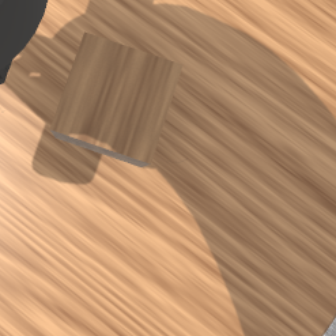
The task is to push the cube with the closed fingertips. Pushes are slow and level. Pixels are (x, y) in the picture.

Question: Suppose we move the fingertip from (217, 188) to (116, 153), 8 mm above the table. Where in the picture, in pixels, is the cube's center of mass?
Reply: (114, 104)

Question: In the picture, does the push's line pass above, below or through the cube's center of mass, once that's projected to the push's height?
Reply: Below it

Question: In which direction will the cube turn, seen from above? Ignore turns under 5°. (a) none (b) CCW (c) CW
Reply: c
